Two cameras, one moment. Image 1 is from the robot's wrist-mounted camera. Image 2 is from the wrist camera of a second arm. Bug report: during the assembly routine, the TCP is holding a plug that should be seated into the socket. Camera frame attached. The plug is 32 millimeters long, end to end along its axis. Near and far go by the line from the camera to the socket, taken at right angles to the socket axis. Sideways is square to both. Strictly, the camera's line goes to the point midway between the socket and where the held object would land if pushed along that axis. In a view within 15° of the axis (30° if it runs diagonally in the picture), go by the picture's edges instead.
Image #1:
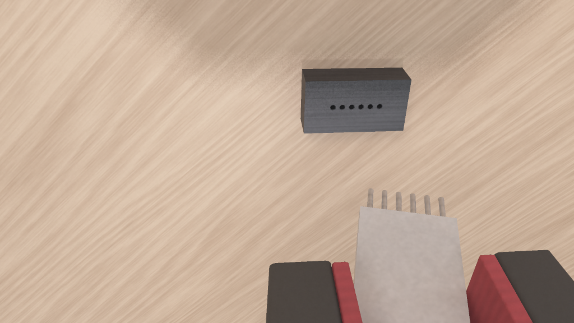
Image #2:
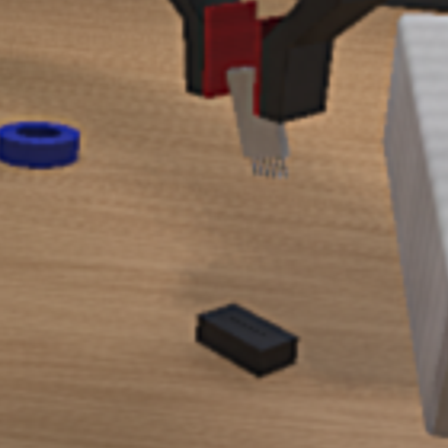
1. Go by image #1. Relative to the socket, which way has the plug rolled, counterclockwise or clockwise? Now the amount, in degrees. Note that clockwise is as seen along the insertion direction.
0°
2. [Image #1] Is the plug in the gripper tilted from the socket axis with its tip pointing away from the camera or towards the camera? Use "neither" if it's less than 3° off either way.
neither
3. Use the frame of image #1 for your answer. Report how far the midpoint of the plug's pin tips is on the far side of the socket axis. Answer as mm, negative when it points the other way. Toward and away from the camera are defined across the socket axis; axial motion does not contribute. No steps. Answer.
-4
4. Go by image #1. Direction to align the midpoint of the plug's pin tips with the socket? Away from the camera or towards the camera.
Away
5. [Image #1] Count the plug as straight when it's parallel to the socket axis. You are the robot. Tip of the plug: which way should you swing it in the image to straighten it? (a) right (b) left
b
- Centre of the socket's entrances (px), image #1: [356, 107]
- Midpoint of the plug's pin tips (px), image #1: [405, 194]
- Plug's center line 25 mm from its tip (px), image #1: [408, 315]
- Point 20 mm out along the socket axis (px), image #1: [373, 144]
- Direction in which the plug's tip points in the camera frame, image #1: [0.16, -0.65, 0.74]
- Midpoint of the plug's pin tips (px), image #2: [270, 176]
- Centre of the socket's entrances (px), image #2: [247, 325]
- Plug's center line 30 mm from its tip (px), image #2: [250, 75]
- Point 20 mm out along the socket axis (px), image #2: [253, 262]
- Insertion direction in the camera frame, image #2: [-0.09, 0.97, 0.22]
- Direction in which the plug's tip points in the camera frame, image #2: [0.19, 0.97, 0.15]
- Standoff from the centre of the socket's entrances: 45 mm
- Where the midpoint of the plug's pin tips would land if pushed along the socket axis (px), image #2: [256, 321]
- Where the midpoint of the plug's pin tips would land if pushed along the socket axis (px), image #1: [356, 92]
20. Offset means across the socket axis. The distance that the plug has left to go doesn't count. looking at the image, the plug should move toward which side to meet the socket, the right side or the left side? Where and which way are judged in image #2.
the left side
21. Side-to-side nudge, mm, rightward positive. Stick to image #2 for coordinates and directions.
-3 mm
